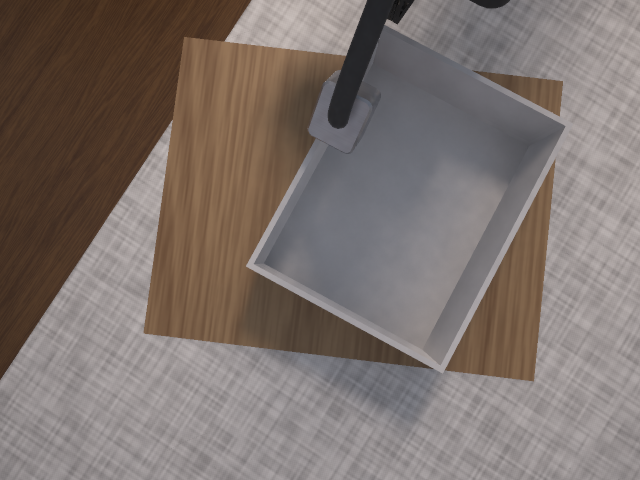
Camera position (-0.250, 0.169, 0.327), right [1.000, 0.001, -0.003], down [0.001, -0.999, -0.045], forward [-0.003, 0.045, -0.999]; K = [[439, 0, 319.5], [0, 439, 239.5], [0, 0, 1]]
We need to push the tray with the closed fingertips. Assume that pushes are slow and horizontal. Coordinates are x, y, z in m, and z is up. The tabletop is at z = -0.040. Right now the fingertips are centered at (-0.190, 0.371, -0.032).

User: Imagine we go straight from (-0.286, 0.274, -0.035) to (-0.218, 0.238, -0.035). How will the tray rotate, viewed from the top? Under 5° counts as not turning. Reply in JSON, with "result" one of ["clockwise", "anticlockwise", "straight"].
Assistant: {"result": "straight"}
